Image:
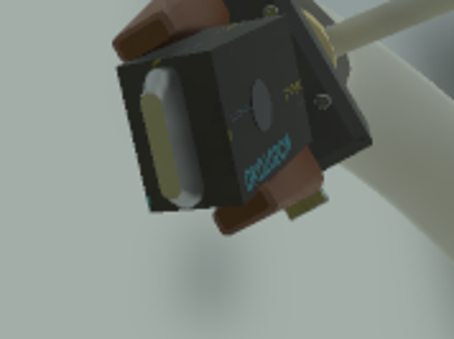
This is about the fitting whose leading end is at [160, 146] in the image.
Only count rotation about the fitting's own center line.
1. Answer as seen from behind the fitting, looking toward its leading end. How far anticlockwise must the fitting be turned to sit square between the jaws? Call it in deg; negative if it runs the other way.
-19.8
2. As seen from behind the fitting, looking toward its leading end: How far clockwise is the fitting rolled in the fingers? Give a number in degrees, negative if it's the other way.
-19.8
